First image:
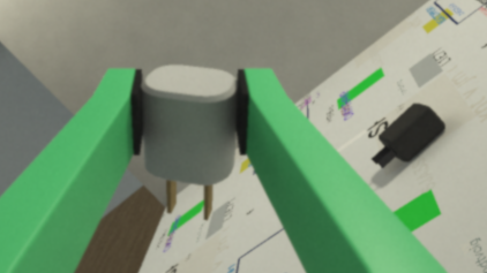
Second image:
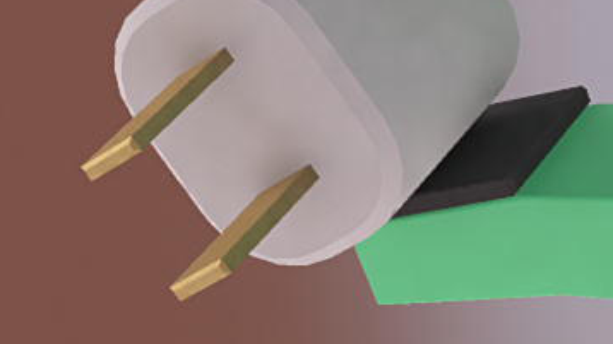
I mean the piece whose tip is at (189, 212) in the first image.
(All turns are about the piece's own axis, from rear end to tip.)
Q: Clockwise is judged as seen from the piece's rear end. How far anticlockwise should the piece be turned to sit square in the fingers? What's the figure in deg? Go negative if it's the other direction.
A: 16.1

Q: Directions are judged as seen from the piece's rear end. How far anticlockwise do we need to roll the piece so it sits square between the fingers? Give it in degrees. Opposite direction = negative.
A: 16.1

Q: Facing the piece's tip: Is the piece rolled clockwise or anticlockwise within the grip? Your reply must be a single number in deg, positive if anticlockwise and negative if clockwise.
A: 16.1
